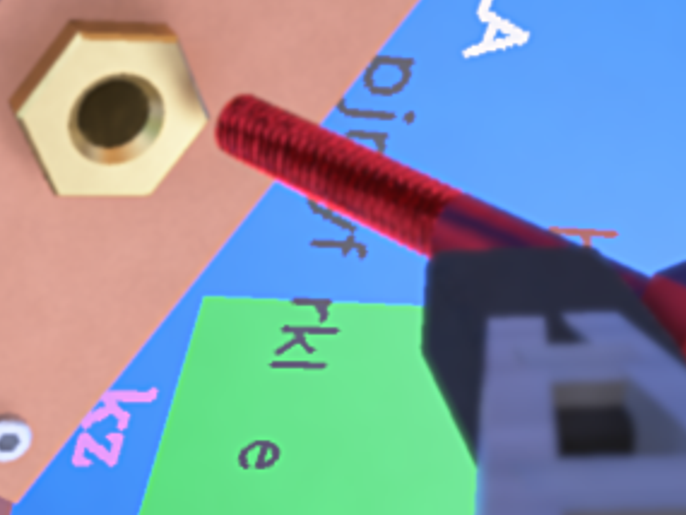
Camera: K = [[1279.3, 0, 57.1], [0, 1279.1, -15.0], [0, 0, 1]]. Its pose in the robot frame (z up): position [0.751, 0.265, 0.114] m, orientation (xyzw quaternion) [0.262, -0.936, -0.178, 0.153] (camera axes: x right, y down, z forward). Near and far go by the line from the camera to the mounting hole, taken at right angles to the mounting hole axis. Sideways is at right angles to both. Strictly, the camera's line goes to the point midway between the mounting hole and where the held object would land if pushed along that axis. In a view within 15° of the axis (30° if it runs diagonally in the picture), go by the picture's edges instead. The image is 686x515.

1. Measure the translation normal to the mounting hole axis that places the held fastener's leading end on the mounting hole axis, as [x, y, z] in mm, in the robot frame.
[7.2, 4.6, 0.5]
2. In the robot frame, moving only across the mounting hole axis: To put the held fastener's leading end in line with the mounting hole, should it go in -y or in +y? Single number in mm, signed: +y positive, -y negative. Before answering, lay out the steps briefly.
Move right ≈ -7.0 mm, along [-0.38, -0.92, -0.09]
Move away from the camera ≈ -5.0 mm, along [-0.93, 0.37, 0.03]
y: -7.0 × -0.92 + -5.0 × 0.37 = 4.6 mm
Answer: 4.6
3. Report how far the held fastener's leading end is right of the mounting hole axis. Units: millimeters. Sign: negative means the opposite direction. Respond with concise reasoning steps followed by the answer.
Tip at (236, 123), mounting hole at (117, 119)
Gap along the axis ≈ 2.7 mm
Pushed straight in, it lands at (223, 107)
Its miss has a component of 91.2 px right
Scale that way ≈ 13.1 px/mm
Offset = 91.2 / 13.1 = 7.0 mm
Answer: 7.0
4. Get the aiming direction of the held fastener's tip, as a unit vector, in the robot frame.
[0.31, 0.31, -0.90]
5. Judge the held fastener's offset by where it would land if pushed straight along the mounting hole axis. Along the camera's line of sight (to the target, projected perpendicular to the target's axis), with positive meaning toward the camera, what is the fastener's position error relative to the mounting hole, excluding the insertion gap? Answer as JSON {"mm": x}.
{"mm": -5.0}
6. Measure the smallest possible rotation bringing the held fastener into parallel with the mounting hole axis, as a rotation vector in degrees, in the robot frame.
[-13, 18, 2]
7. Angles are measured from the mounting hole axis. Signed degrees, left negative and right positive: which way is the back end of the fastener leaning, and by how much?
+19°
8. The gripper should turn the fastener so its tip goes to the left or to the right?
So the tip goes to the right.
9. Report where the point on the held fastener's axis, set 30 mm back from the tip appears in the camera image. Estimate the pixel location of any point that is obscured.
(603, 301)
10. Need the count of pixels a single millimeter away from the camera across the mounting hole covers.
11.4
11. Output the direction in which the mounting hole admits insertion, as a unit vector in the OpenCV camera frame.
[-0.25, -0.34, 0.91]
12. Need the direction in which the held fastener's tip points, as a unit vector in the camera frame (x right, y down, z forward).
[-0.60, -0.26, 0.76]
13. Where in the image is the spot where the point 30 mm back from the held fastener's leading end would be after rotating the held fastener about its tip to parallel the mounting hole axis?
(447, 365)
